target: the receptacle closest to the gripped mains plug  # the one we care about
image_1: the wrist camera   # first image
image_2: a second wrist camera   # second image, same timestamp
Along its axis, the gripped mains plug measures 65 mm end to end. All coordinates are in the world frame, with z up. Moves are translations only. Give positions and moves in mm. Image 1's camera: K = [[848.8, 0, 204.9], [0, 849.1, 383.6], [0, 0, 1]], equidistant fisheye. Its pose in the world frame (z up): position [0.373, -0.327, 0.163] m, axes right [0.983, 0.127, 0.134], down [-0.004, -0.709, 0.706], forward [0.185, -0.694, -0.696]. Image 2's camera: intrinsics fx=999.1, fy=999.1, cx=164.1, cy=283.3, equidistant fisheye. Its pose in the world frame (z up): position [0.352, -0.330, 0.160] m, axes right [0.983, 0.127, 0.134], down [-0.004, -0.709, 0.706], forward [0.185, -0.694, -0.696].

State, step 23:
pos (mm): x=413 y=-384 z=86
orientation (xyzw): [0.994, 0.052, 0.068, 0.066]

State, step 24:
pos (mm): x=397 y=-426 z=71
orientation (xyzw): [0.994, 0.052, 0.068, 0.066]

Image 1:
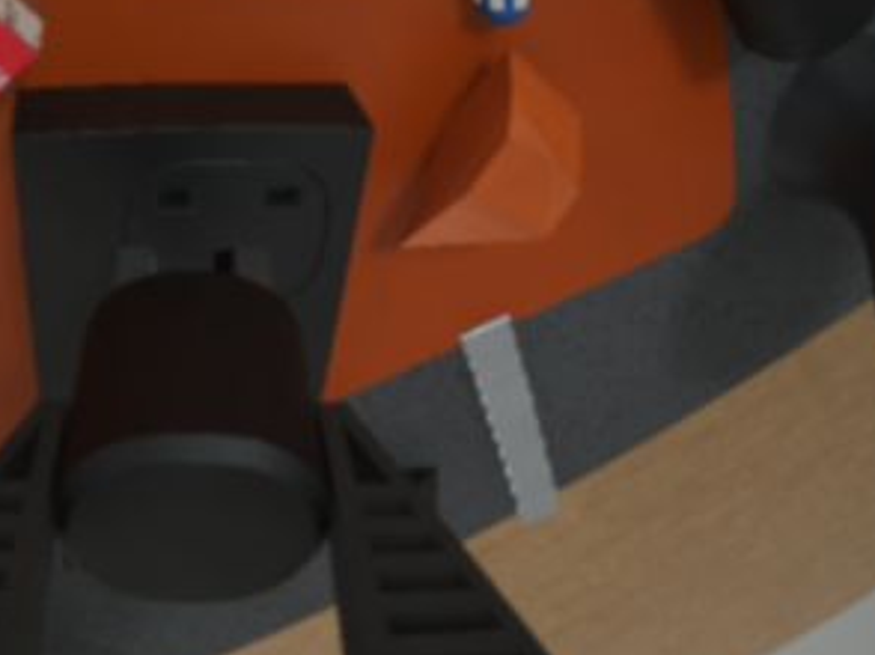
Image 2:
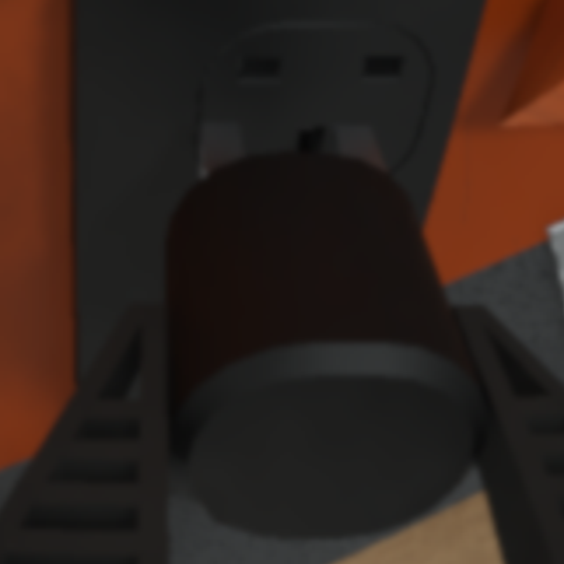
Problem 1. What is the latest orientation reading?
[0.994, 0.052, 0.068, 0.066]
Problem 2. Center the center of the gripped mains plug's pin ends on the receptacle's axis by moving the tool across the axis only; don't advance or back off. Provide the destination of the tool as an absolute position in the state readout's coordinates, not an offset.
x=404 y=-419 z=71
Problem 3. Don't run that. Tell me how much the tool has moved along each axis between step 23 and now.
x=-16 y=-42 z=-15
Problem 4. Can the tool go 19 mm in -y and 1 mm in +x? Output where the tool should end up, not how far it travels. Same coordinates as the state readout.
x=398 y=-445 z=71
